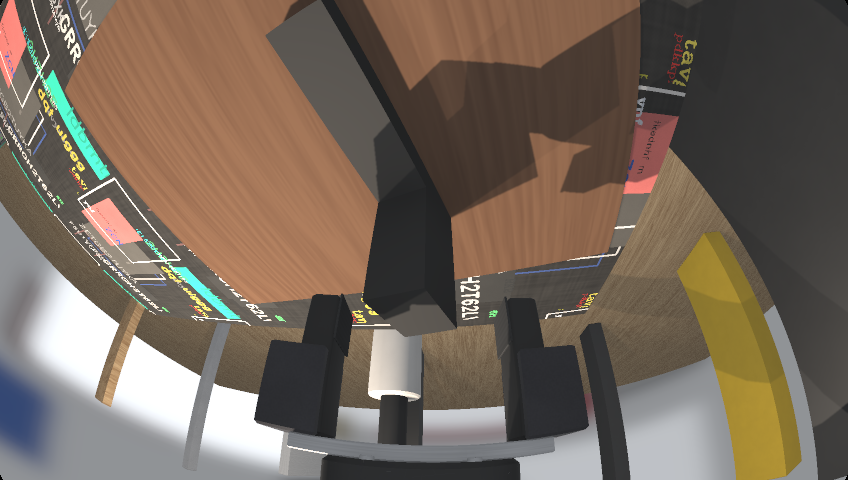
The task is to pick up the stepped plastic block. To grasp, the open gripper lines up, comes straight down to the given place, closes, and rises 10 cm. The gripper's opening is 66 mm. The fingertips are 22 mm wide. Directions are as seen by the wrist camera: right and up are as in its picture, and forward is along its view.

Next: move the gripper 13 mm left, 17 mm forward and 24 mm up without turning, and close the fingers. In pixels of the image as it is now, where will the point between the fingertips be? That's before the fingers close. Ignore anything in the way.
(396, 251)

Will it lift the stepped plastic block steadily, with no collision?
Yes

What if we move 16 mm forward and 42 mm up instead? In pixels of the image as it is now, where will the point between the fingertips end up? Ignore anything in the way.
(423, 215)

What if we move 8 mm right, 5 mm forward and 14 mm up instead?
(441, 275)

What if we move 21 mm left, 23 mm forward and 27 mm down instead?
(384, 348)

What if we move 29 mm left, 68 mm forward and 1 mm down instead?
(379, 287)
